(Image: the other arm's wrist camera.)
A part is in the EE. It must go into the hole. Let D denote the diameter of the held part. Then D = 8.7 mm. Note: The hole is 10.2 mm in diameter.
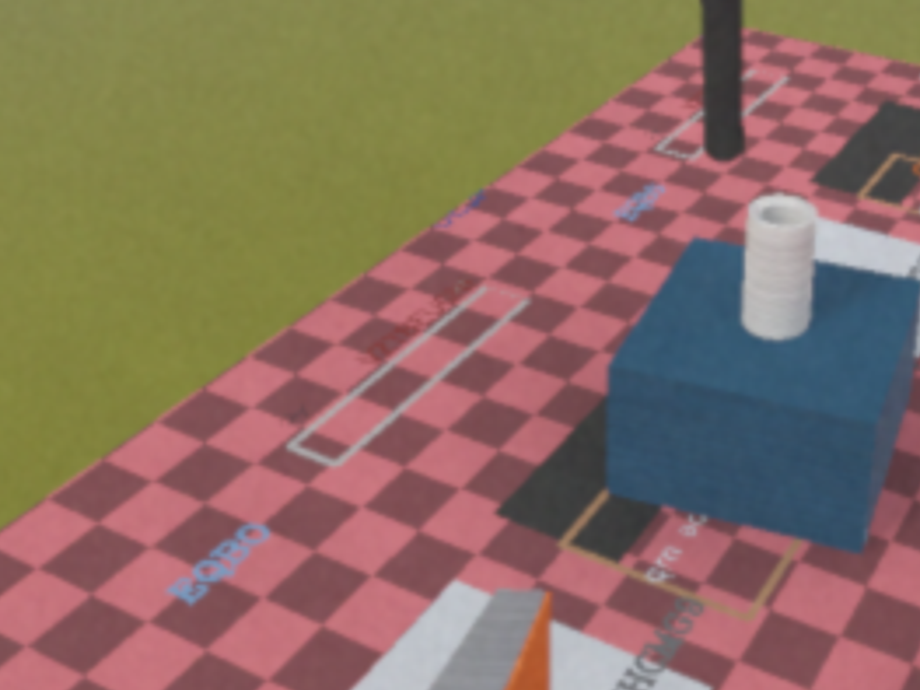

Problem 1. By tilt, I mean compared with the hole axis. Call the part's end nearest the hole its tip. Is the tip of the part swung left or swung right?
It's swung right.
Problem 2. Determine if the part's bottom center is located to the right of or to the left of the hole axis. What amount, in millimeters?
13.3 mm left
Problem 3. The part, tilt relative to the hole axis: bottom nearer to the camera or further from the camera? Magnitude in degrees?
1° further
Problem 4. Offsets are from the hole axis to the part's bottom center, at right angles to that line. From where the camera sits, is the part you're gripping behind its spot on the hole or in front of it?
Behind
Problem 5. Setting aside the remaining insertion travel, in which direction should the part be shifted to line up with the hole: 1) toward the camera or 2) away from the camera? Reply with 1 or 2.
1
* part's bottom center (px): (724, 156)
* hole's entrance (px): (782, 211)
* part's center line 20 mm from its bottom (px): (722, 72)
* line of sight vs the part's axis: 62°
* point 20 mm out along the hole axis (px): (788, 127)
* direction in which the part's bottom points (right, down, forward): [0.02, 0.88, 0.47]
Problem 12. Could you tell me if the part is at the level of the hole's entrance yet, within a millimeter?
no
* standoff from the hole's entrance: 9.3 mm
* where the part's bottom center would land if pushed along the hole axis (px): (722, 194)
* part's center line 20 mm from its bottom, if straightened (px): (728, 71)
